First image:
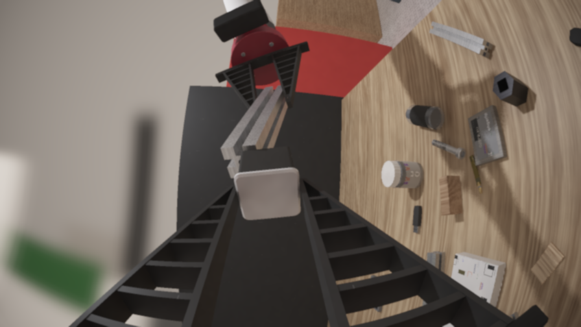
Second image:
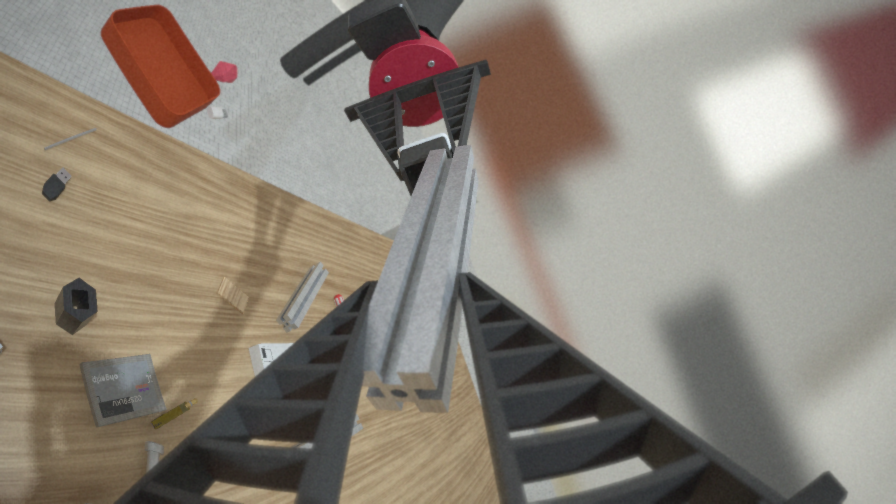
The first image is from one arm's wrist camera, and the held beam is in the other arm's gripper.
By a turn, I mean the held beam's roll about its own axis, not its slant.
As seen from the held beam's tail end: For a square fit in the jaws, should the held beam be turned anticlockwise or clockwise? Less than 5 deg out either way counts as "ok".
clockwise
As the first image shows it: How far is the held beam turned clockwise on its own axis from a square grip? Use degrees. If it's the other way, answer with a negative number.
9.0
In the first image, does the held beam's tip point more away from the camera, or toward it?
toward
